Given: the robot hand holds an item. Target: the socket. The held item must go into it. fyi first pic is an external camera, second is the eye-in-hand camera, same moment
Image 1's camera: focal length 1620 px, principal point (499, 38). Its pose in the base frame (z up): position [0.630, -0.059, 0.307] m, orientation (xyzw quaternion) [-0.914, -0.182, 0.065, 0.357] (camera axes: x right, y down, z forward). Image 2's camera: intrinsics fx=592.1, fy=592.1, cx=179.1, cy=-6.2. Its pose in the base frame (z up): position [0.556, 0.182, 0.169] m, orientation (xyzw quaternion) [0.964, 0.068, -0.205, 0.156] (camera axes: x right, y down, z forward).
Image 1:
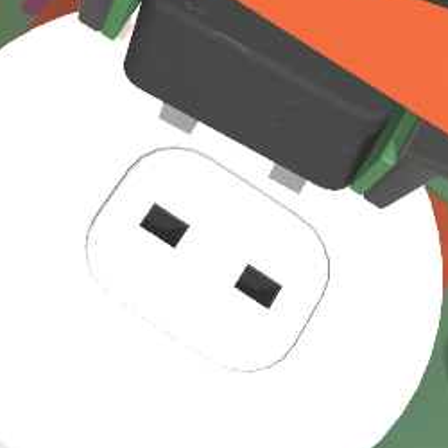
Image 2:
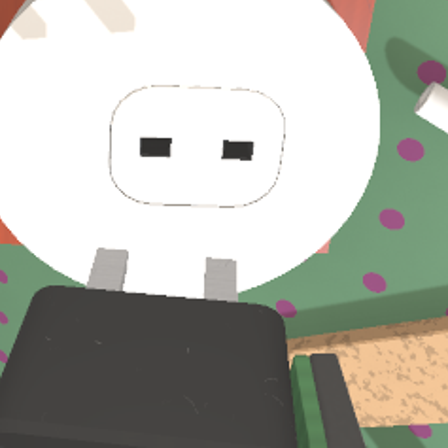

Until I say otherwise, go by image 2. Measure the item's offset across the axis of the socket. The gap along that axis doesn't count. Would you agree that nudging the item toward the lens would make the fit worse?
Yes

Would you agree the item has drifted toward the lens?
Yes

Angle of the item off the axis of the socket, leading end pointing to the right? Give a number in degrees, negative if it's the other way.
+6.3

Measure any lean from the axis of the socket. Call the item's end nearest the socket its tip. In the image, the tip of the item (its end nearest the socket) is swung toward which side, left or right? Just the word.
right

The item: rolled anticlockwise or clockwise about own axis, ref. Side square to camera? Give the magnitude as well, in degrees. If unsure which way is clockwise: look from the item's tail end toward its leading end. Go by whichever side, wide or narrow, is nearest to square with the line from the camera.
anticlockwise, 4.4°

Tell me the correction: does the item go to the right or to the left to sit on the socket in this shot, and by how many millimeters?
To the right, 8.5 millimeters

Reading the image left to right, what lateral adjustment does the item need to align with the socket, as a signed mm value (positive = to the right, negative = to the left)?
+8.5 mm

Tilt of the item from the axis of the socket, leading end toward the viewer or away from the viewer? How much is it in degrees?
away, 1.7°

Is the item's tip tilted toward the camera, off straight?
No.
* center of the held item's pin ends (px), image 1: (233, 149)
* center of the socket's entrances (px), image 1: (211, 256)
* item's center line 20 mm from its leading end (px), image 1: (258, 90)
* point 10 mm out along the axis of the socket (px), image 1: (226, 236)
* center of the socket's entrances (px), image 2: (196, 148)
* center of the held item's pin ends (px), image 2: (166, 259)
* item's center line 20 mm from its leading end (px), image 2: (155, 345)
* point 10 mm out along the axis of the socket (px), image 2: (199, 171)
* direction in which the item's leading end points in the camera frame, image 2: [0.08, -0.31, 0.95]
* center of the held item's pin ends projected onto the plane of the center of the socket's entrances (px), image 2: (164, 148)
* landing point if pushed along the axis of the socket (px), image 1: (174, 233)

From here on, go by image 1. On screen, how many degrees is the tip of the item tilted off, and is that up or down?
3.5°, down

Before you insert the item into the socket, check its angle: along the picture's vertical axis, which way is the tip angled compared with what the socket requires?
Down

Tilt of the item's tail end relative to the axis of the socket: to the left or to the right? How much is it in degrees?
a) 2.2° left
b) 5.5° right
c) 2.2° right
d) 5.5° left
d

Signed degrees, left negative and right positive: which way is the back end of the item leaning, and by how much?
-5.5°
